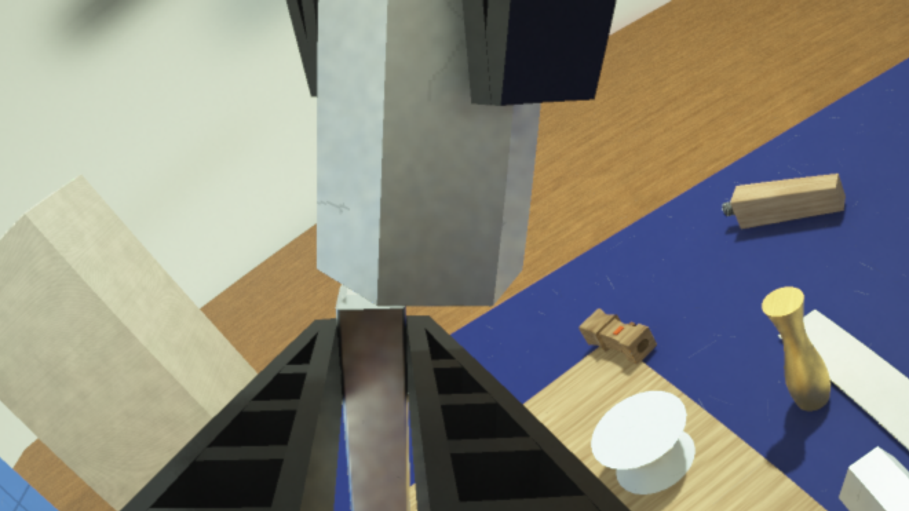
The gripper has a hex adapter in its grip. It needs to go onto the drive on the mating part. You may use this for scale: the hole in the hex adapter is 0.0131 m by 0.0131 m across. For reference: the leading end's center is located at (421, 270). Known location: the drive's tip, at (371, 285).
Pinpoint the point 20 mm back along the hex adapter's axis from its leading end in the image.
(430, 130)
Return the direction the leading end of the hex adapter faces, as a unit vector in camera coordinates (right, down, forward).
[-0.03, 0.85, 0.52]
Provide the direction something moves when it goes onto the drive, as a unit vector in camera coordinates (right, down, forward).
[0.04, 0.87, 0.49]
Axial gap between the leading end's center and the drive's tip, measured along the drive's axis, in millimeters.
12.7 mm
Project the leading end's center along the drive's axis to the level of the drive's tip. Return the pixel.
(422, 351)
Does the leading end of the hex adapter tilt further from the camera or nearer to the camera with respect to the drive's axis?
Further
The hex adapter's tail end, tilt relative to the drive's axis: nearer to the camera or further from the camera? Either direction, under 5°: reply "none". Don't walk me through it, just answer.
none
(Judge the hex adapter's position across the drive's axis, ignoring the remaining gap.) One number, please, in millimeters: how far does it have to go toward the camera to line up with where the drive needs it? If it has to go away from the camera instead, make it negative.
-28.7 mm
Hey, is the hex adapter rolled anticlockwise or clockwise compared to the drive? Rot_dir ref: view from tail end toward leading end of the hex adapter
Clockwise
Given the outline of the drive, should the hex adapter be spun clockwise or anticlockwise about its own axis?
Anticlockwise
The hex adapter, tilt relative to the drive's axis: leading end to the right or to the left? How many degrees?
4.1° left
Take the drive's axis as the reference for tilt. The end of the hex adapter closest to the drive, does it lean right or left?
It leans left.
